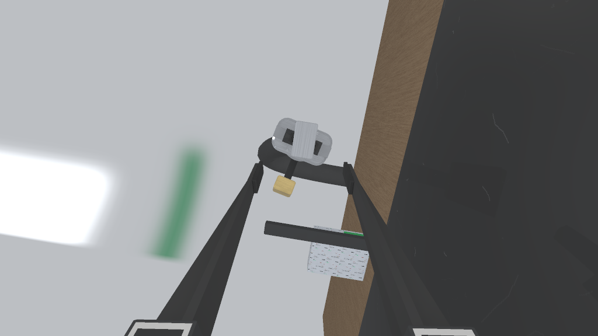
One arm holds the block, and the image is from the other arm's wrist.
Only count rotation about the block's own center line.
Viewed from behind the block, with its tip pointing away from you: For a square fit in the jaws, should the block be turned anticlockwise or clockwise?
Anticlockwise
